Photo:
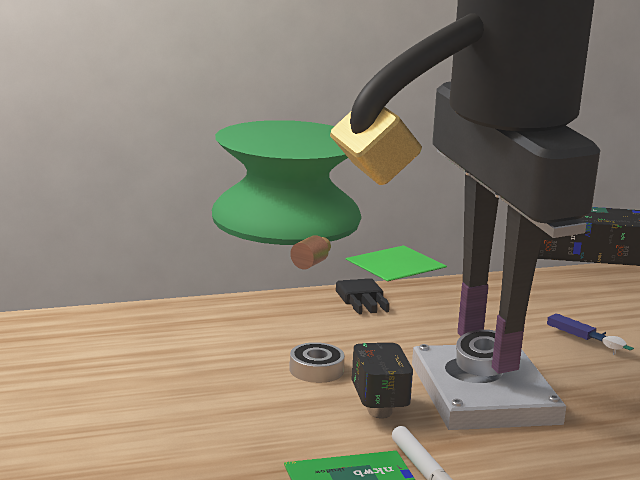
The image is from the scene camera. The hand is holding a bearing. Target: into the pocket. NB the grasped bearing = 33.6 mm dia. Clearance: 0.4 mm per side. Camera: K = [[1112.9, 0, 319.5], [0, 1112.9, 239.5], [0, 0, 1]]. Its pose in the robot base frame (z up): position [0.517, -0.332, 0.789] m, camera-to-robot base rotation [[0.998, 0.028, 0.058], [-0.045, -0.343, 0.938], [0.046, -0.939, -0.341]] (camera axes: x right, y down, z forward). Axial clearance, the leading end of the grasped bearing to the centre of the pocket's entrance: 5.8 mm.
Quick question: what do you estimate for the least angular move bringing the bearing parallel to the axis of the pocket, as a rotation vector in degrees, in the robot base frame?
[-8, 7, 0]
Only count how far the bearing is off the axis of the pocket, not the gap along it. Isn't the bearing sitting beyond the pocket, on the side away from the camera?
Yes
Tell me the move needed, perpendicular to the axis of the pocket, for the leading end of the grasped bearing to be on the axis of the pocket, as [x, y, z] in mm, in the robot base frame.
[-6.4, -1.9, 0.0]
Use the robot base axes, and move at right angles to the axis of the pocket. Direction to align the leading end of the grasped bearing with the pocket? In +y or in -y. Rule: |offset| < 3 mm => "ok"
ok
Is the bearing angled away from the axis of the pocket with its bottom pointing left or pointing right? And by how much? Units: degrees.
5.1° right
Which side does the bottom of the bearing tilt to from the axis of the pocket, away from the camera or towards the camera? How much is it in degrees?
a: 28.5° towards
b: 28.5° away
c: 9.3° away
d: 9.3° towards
c
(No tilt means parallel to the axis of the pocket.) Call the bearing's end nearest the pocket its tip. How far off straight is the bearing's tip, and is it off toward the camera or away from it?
9.3°, away from the camera
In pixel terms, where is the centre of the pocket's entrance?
(473, 369)
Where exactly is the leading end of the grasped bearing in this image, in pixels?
(484, 360)
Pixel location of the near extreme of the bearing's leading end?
(483, 376)
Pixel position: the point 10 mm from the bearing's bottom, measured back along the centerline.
(484, 346)
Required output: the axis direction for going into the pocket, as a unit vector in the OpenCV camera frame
[-0.05, 0.94, 0.34]
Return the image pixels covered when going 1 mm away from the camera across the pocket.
0.7
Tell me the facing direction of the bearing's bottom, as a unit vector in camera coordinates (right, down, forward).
[0.07, 0.88, 0.47]
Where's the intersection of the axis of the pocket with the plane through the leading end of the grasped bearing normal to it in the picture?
(474, 361)
